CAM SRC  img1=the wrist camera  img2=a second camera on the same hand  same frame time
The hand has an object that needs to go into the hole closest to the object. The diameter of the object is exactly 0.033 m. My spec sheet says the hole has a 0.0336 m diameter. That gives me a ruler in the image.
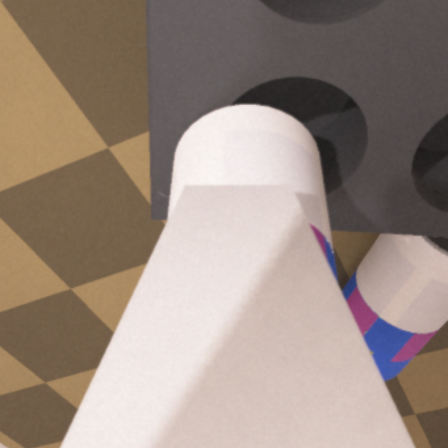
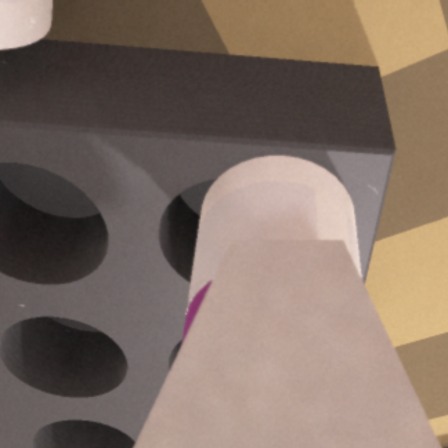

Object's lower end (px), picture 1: [246, 167]
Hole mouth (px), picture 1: [291, 145]
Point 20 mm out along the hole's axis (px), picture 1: [297, 205]
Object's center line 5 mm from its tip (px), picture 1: [247, 181]
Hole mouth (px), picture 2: [234, 241]
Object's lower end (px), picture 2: [277, 221]
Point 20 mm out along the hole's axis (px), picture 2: [229, 305]
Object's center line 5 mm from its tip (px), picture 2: [277, 236]
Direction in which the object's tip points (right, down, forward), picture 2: [0.00, -0.73, 0.68]
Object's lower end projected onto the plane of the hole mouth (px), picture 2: [277, 221]
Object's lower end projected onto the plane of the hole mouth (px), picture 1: [246, 166]
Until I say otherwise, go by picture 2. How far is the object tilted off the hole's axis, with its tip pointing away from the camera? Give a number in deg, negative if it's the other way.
0.0
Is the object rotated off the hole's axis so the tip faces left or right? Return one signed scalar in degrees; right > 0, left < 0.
0.0
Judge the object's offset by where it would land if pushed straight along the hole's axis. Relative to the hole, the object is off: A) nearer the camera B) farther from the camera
A
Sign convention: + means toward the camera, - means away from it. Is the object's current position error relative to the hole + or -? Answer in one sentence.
The error is +.
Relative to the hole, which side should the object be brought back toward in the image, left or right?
Left
